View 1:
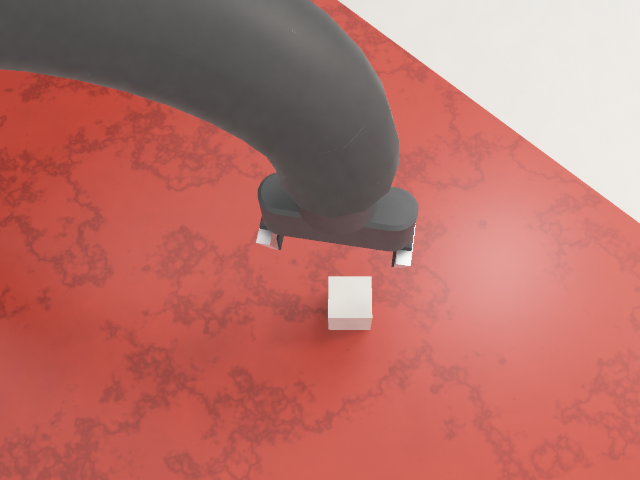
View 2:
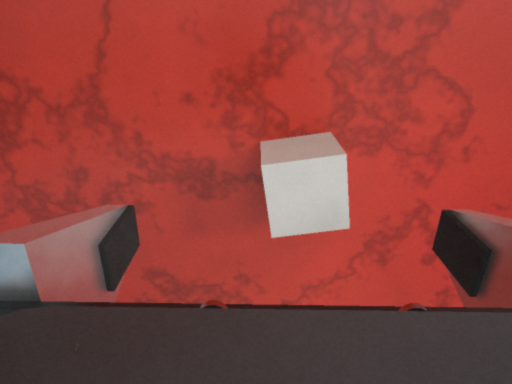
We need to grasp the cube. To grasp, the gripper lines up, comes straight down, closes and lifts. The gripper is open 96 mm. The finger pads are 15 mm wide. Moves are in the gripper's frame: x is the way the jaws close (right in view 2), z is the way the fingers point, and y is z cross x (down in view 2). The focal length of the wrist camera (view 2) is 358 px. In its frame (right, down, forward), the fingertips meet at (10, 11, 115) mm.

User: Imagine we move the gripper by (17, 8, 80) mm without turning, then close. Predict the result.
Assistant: It's held firmly, and lifts cleanly.

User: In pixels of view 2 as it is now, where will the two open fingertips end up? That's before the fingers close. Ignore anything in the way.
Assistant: (217, 165) and (397, 167)

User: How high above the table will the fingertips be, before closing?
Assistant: 24 mm

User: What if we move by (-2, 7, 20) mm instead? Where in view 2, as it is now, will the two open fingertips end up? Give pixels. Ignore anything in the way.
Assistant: (149, 215) and (402, 218)

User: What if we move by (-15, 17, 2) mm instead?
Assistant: (100, 265) and (378, 269)
